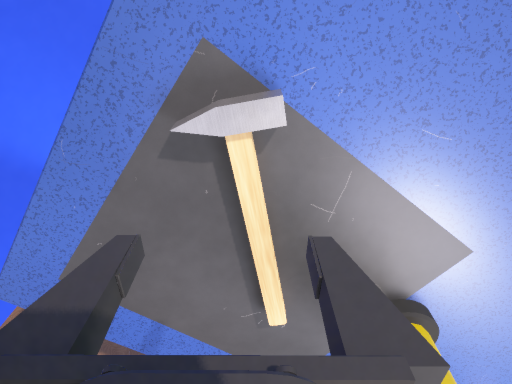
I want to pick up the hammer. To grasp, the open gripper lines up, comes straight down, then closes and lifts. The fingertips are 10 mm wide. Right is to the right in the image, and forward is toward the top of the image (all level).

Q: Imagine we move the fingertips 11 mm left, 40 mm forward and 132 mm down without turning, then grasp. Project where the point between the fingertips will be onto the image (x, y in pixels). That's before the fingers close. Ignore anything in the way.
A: [221, 75]

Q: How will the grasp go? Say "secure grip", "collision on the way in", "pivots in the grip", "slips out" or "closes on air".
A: closes on air

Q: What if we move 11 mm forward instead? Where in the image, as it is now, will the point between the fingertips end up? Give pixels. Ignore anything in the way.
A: [223, 221]

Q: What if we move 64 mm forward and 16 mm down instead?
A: [219, 58]

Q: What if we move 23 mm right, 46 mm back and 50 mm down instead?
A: [273, 250]

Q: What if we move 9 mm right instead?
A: [249, 245]

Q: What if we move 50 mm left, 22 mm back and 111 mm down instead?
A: [170, 170]

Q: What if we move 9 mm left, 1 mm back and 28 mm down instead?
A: [210, 207]

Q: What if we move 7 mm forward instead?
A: [224, 230]

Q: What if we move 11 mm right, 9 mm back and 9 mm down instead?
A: [253, 248]
